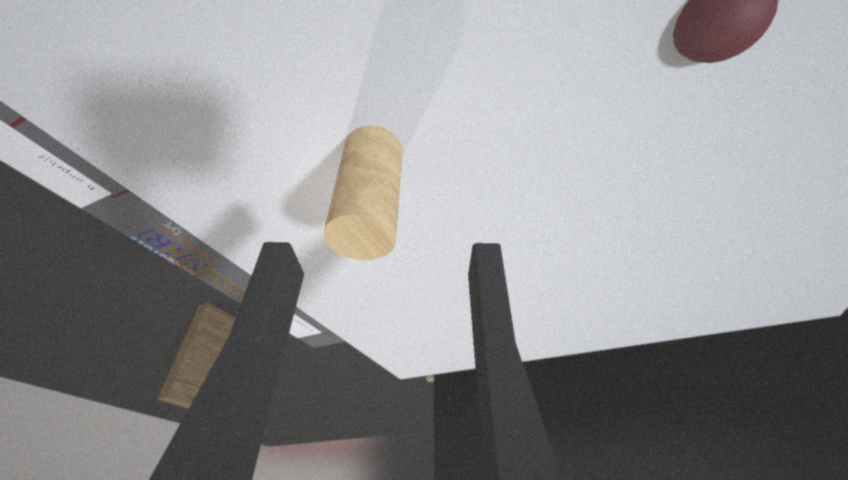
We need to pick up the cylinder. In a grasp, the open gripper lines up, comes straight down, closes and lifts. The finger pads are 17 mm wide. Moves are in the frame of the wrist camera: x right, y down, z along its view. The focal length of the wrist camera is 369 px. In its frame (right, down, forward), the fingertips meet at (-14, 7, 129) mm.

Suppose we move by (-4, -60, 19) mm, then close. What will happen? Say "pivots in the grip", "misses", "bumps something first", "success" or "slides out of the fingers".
misses

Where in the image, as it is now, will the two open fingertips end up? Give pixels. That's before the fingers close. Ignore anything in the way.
(304, 107) and (454, 107)

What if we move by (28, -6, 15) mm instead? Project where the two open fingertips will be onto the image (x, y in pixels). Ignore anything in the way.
(382, 242) and (536, 243)

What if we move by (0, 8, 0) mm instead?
(298, 281) and (469, 282)

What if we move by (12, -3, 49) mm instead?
(358, 247) and (482, 248)

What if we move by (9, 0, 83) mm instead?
(362, 251) and (467, 251)
